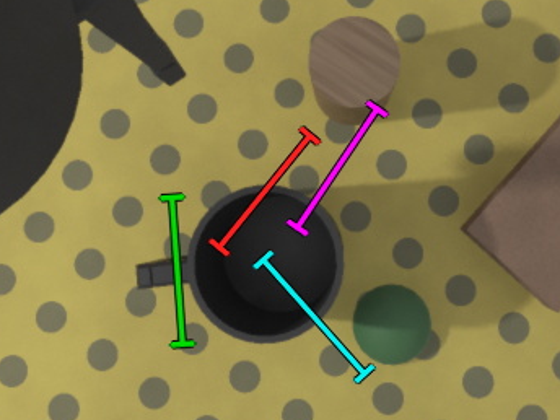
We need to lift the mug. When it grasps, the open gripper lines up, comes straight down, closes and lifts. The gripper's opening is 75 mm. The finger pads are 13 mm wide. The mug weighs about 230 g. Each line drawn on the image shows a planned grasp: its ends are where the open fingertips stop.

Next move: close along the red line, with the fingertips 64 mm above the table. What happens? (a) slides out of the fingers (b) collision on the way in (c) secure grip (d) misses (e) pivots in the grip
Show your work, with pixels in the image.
Open fingertips: (219, 247) and (309, 135)
Way in: a finger hits the mug at (188, 247).
Answer: b
